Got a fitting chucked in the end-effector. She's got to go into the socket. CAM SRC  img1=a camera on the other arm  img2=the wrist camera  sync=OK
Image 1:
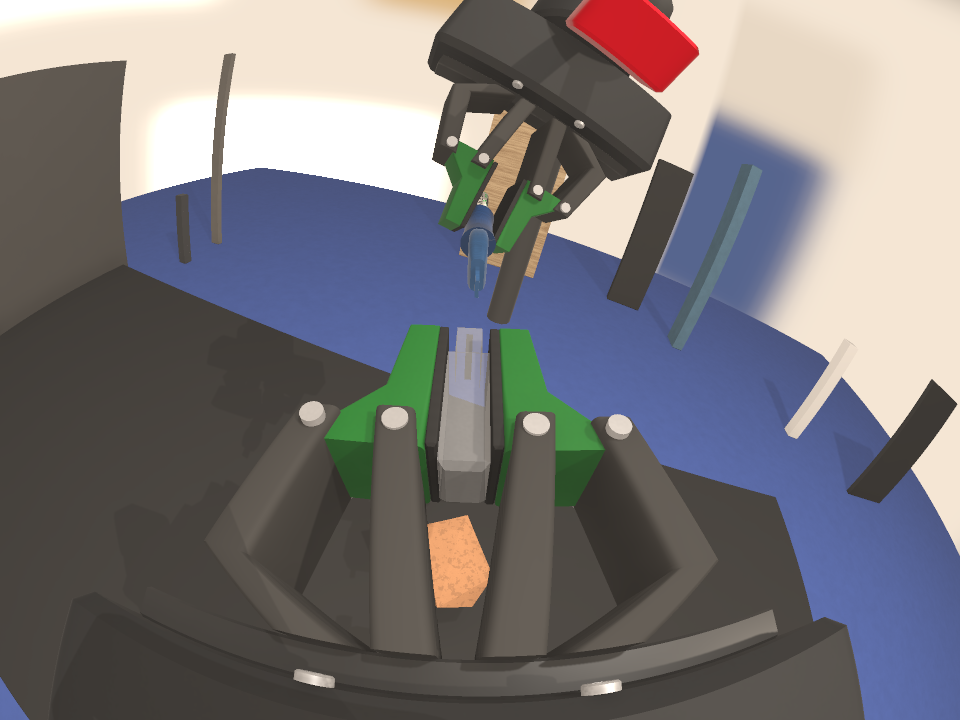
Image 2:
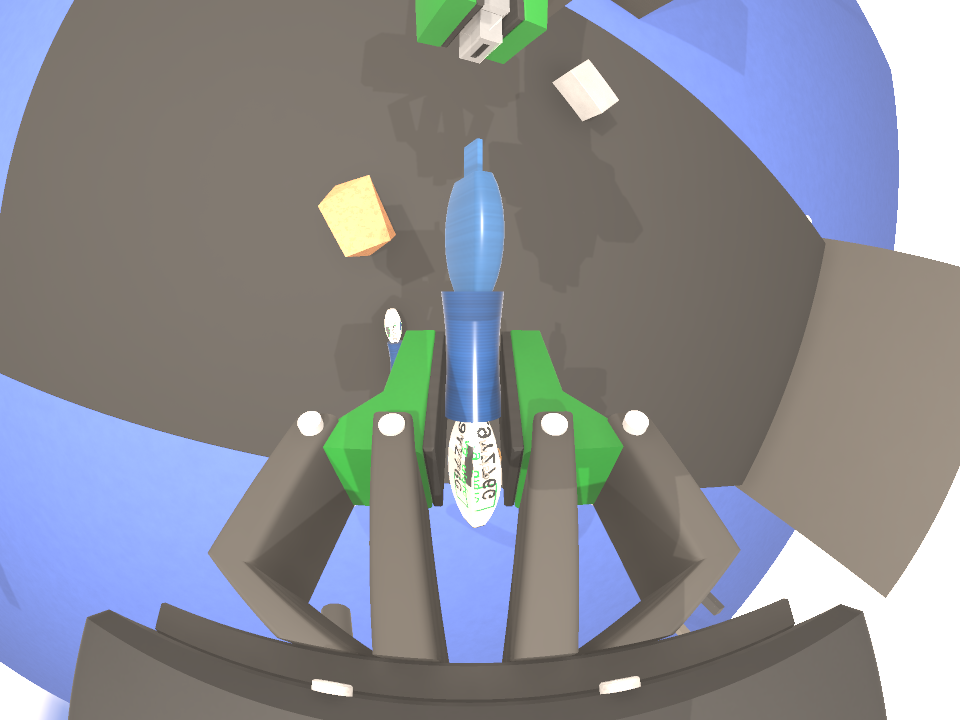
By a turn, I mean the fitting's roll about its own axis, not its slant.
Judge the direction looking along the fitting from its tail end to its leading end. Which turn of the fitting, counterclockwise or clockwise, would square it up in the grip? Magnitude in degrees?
counterclockwise, 27°
